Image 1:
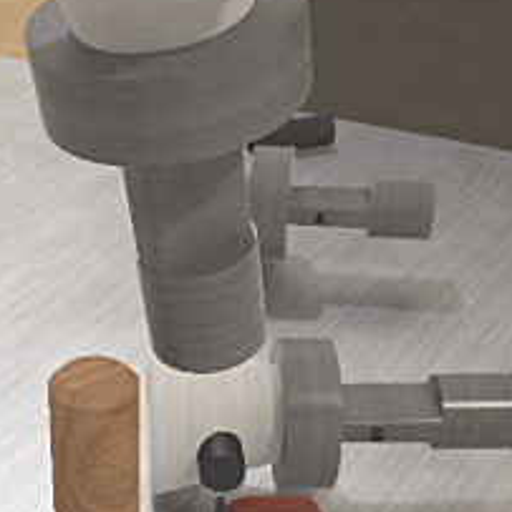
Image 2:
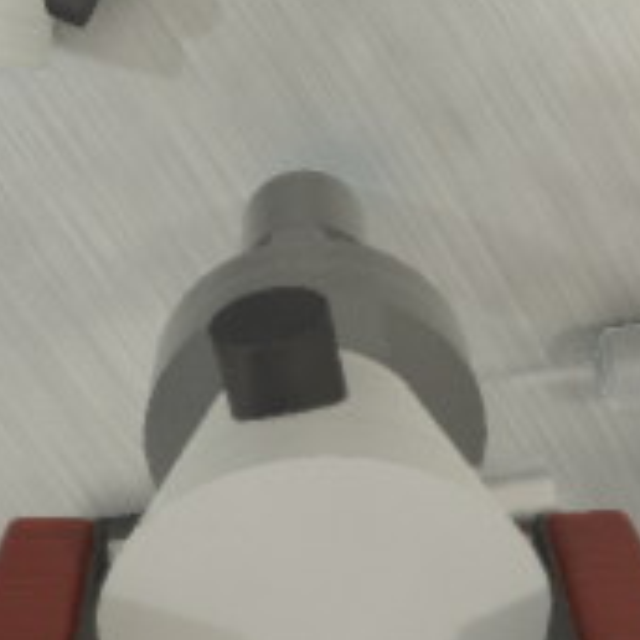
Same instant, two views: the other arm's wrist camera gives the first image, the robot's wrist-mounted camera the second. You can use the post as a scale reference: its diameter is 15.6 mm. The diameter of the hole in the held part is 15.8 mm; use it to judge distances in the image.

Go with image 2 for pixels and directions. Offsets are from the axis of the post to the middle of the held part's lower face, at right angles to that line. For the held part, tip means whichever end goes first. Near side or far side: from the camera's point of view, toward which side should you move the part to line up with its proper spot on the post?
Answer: Far side

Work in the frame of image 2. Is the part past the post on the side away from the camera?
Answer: No

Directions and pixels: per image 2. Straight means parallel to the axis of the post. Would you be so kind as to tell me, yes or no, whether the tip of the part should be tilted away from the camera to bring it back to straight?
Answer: Yes

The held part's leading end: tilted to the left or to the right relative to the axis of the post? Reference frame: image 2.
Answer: left

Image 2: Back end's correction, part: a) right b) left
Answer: b
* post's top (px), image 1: (93, 373)
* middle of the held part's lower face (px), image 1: (208, 336)
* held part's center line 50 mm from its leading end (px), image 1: (170, 71)
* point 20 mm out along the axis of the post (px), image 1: (91, 267)
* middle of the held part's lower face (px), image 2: (304, 227)
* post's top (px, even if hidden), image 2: (301, 350)
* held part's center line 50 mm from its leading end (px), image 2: (313, 399)
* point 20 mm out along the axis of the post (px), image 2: (294, 394)
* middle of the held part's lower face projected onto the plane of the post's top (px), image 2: (305, 224)
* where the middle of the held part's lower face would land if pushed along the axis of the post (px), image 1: (207, 347)

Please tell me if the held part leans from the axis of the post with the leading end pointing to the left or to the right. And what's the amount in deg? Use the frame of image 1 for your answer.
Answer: right, 8 deg
